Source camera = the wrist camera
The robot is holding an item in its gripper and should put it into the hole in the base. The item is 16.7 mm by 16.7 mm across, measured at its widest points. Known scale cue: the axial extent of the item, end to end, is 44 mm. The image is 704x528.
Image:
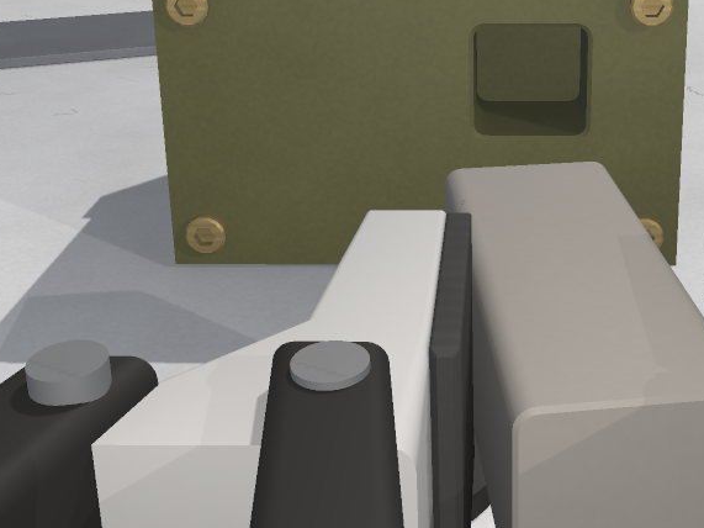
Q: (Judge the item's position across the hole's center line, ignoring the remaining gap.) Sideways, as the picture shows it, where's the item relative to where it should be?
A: Too far left

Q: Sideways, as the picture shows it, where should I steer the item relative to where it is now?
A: Further right

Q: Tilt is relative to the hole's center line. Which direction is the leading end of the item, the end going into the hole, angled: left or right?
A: left

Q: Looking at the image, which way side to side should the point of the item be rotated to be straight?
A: Right

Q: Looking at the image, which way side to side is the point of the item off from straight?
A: Left
